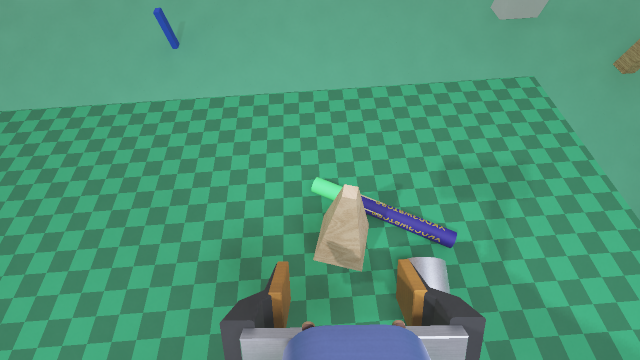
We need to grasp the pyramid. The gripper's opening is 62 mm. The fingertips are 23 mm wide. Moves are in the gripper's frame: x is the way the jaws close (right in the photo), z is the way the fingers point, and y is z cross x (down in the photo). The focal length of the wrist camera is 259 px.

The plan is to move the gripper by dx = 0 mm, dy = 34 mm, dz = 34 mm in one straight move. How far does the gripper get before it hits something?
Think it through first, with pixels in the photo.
Path of the gripper's tip: [343, 279] to [339, 290]
Height above the table: 83 mm to 35 mm
Nothing is in the way.
Answer: All the way

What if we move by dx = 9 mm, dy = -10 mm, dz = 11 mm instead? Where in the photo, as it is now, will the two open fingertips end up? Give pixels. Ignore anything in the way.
[306, 255] and [407, 253]

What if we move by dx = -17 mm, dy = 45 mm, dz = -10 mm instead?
[263, 357] and [368, 356]

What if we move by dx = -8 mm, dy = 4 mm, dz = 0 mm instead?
[276, 286] and [382, 284]

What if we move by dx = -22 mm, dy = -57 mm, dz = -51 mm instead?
[197, 230] and [382, 227]
